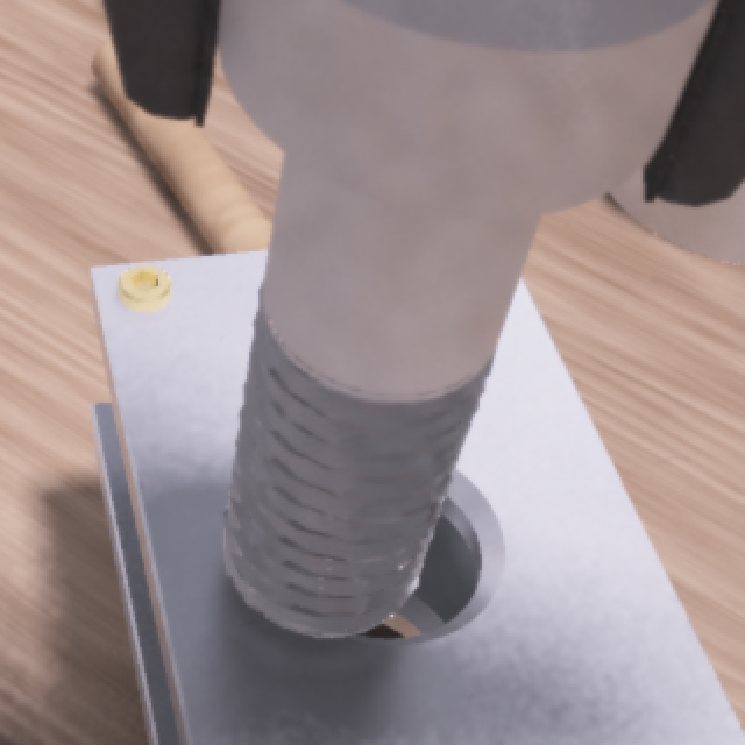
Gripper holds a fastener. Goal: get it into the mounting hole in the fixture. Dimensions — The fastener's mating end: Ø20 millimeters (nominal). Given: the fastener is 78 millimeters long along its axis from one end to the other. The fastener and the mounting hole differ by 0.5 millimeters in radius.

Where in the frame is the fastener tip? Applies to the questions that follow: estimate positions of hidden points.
(320, 550)
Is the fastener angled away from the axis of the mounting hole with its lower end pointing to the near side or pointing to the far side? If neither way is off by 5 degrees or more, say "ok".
ok
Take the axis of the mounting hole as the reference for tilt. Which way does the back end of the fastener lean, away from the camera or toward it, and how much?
Toward the camera, 4 degrees.
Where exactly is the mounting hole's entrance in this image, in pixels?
(380, 536)
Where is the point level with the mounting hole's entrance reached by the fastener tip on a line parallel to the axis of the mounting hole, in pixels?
(317, 566)
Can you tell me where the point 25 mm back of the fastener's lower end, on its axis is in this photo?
(359, 394)
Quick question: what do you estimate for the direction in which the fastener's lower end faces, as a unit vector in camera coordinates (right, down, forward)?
[-0.10, 0.68, 0.73]
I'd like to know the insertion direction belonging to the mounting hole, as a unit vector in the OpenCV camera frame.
[-0.07, 0.73, 0.68]
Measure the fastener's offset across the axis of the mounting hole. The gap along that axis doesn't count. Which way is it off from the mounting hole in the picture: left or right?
Left
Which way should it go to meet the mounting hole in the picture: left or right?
Right
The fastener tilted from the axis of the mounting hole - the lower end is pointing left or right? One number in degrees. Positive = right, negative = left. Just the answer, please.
-3
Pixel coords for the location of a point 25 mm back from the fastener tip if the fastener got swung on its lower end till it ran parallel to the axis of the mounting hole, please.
(349, 377)
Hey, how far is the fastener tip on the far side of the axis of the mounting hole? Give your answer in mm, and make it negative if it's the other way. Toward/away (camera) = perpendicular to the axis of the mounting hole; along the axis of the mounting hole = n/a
-5
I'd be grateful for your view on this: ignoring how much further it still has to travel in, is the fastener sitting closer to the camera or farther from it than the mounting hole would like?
closer
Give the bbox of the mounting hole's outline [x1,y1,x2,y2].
[277, 455, 485, 626]
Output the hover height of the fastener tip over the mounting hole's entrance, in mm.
3 mm
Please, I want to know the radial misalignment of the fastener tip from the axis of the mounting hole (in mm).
8 mm
